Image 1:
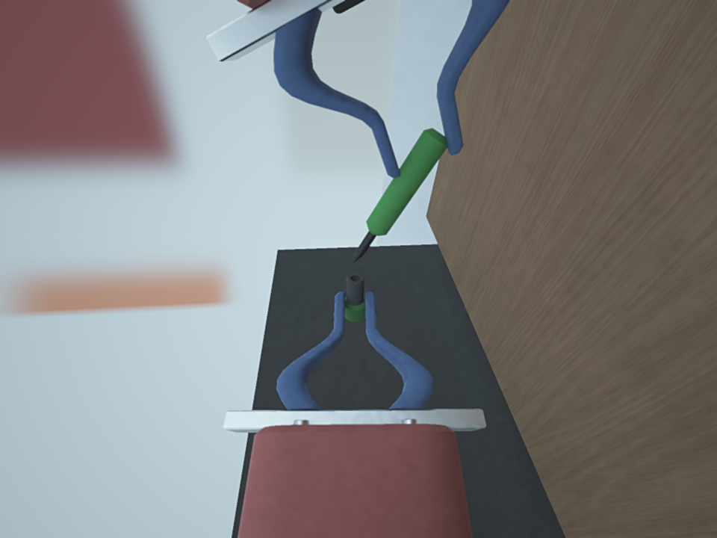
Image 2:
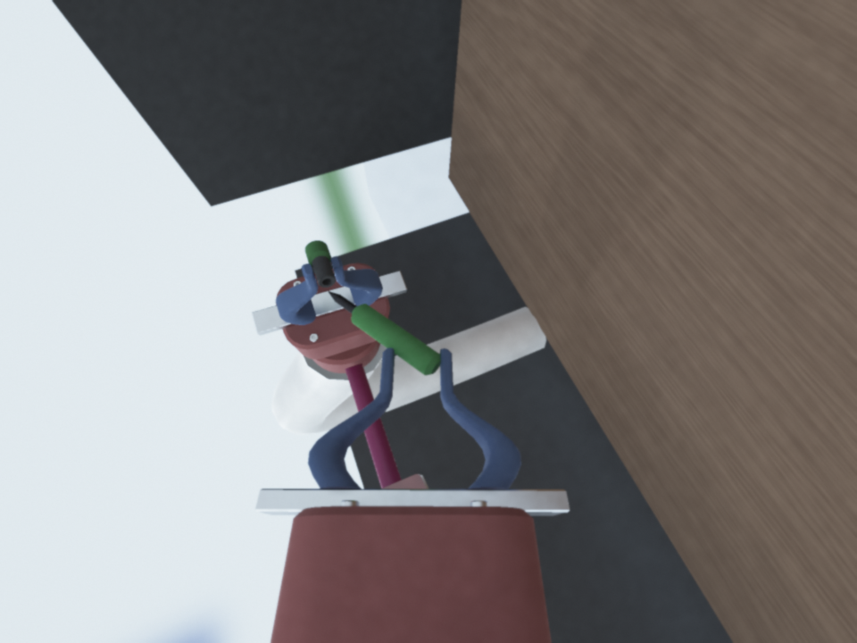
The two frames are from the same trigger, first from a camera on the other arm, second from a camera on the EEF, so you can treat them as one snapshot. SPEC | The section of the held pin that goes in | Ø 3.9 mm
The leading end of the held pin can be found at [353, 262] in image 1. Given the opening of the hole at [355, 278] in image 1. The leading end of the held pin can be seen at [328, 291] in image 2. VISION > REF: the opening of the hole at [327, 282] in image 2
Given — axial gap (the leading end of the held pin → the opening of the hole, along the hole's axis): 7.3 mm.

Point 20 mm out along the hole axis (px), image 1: [355, 239]
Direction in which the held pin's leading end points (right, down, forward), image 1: [-0.49, 0.72, 0.49]
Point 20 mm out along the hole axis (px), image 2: [338, 315]
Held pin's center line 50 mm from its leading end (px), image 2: [416, 353]
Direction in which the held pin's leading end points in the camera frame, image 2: [-0.78, -0.51, 0.35]
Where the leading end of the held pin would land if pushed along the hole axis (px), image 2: [324, 279]
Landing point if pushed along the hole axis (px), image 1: [353, 275]
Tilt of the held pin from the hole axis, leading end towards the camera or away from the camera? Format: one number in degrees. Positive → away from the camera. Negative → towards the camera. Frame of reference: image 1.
-2
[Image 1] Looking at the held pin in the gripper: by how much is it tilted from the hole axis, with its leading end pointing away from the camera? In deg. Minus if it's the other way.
-2
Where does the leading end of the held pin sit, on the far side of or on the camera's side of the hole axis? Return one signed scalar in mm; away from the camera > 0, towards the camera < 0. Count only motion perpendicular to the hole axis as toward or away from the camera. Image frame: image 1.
+2
